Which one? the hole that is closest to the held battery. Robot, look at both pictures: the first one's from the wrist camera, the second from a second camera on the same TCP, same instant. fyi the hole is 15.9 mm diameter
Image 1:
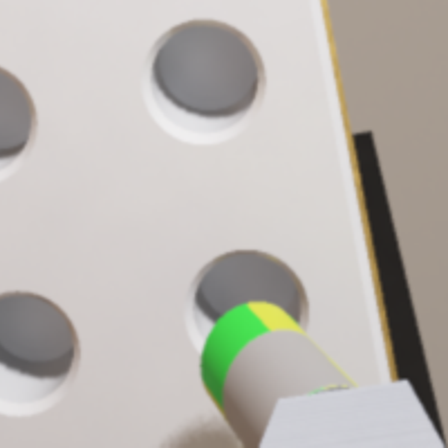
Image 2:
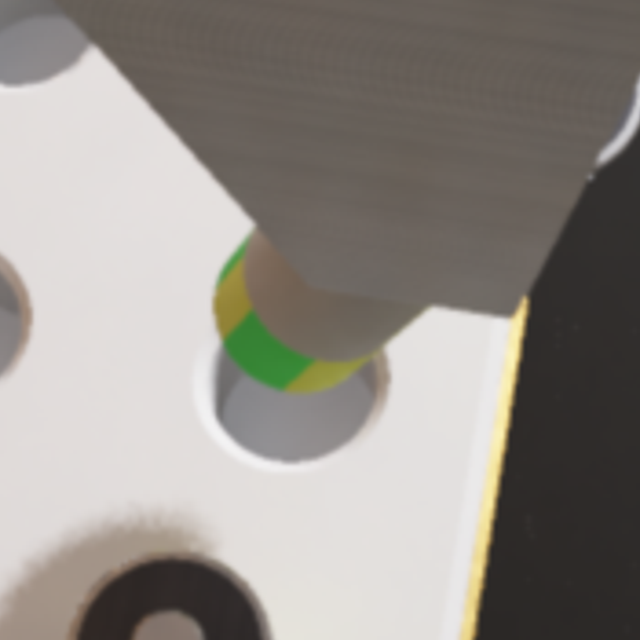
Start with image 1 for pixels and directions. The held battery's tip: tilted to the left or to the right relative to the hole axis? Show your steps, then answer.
Tip at [250, 356]
10 mm back along its center line: [277, 389]
If it were straight, that would be at [248, 396]
The difference has a component of 28.3 px to the right
At about 8.03 px/mm, that's 28.3 / 8.03 = 3.5 mm
Its back end leans asin(3.5 / 10) = 20° that way, so its tip points to the left
Answer: Left
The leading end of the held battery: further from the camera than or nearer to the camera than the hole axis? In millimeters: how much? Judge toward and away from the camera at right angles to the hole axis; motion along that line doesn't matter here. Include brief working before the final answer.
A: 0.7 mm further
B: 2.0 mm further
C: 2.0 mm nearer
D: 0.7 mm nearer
Image 1: tip at [250, 356], hole at [246, 312]
Image 2: tip at [292, 312], hole at [291, 378]
Let g be the gap along the axis, d the offset away from image 1's camera, and s the offset to the right in image 1
s ≈ 0.8 mm
In image 1 it looks 5.4 mm out along the axis: 0.41 g + 0.91 d = 5.4
In image 2 it looks 5.4 mm out along the axis: 0.36 g - 0.79 d - 0.5 s = 5.4
Solving: g = 14.6 mm, d = -0.7 mm
Answer: D
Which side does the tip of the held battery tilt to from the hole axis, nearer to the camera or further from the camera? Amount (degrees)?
4 deg further
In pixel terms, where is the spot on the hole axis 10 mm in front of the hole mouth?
[245, 345]
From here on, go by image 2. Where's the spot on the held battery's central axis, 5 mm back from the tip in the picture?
[310, 294]
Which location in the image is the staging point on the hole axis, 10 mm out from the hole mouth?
[284, 337]
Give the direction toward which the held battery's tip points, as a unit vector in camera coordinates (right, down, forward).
[-0.29, 0.22, 0.93]
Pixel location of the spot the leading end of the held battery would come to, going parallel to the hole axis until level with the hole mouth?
[302, 374]
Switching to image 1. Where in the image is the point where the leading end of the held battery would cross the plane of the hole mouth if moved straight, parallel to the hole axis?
[252, 307]
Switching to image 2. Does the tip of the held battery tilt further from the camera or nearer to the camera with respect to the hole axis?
Further
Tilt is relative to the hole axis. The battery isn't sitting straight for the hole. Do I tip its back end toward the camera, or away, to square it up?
Away
